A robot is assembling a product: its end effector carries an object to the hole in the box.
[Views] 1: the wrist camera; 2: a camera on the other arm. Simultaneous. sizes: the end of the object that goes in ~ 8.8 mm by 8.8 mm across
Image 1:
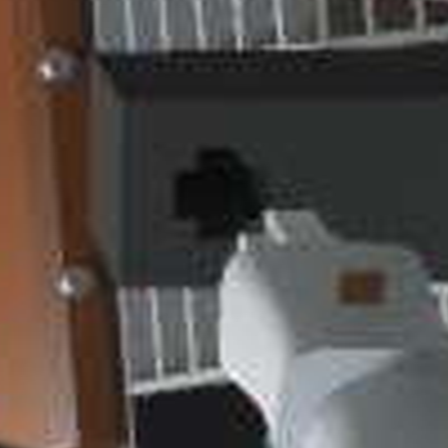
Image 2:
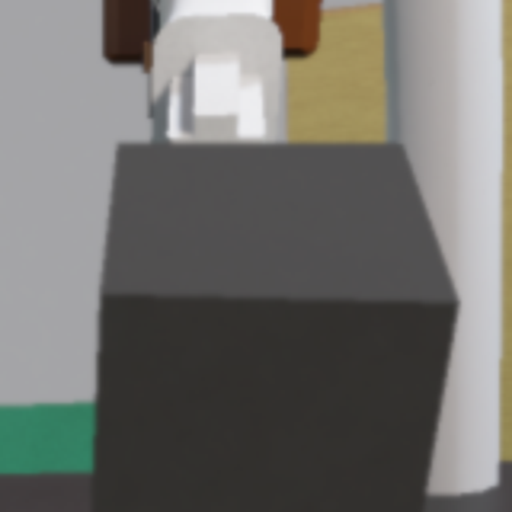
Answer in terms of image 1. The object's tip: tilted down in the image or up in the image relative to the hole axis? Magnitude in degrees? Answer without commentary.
Up, 1°
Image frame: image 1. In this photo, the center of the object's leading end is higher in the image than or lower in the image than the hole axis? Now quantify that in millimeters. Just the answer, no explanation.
Higher, 2 mm
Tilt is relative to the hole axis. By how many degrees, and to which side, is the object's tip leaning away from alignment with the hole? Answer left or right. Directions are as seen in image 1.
2 degrees, right
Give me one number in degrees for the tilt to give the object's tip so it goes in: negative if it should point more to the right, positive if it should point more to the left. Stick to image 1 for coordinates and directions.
+2°
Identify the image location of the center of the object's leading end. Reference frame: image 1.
(286, 255)
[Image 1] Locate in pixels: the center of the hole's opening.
(222, 194)
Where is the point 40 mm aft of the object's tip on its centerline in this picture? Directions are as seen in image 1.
(381, 413)
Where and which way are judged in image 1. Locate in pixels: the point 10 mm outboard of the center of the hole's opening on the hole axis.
(239, 218)
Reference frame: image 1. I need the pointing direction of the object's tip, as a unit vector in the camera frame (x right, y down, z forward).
[0.01, -0.22, 0.98]
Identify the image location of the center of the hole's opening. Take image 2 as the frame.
(244, 275)
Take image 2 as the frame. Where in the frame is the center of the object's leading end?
(215, 157)
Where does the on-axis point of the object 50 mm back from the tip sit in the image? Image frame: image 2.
(214, 7)
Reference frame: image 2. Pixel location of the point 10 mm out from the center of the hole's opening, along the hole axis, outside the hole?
(240, 228)
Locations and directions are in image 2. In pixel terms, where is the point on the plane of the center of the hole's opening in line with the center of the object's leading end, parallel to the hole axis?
(220, 282)
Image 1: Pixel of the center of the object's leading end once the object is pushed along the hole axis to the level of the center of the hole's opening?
(228, 178)
